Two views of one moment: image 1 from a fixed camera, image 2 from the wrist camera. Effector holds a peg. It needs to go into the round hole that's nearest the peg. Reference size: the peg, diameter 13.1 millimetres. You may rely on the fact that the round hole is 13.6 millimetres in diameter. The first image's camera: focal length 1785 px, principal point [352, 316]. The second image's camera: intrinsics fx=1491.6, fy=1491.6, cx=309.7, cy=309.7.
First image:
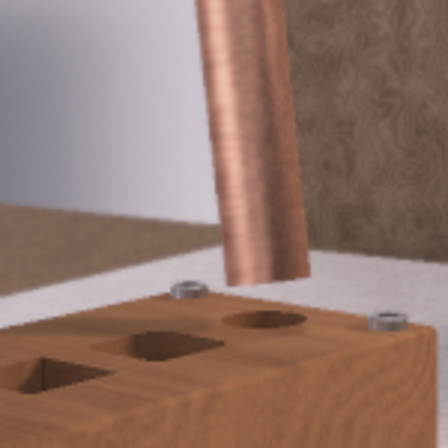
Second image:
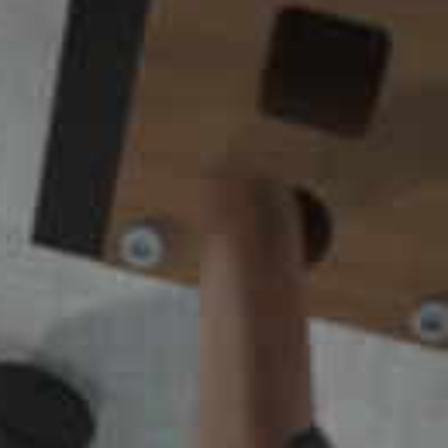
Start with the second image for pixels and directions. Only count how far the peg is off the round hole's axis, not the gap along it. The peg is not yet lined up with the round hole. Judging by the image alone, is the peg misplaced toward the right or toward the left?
Toward the left
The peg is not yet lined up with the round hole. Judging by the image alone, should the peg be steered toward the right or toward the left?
Toward the right
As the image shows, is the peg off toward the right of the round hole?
No
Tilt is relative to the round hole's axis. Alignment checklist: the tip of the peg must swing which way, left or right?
right
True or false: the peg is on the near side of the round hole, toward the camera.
True
